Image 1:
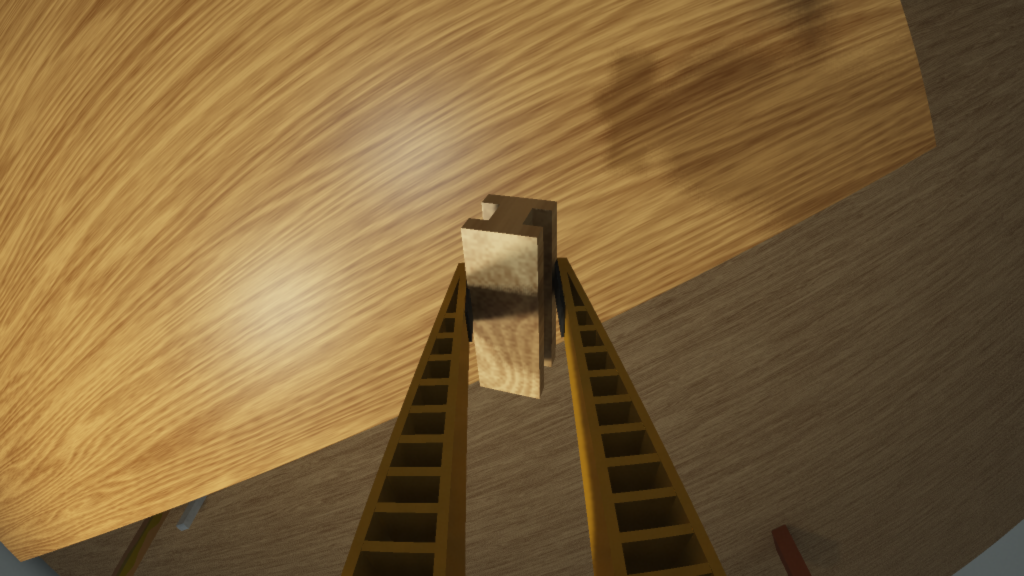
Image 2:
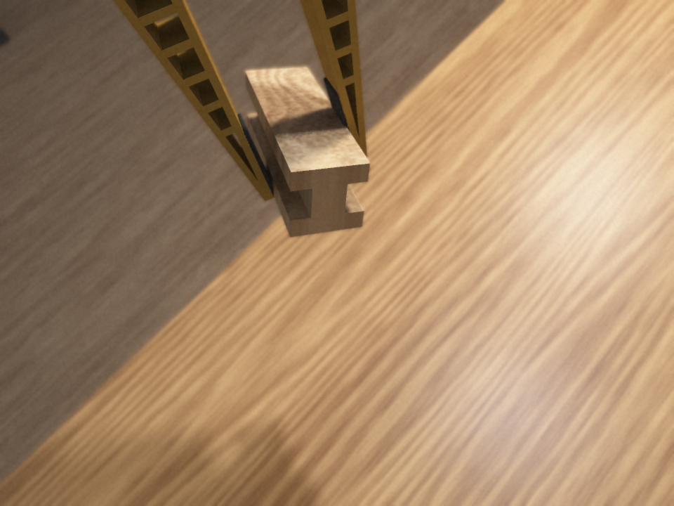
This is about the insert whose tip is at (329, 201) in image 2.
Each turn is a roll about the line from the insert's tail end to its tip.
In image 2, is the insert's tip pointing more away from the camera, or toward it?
toward
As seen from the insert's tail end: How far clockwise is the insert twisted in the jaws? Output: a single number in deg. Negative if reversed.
-20
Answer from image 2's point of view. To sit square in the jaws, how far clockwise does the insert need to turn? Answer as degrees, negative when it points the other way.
-20
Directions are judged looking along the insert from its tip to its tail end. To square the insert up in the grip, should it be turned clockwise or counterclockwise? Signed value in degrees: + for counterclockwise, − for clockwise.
+20
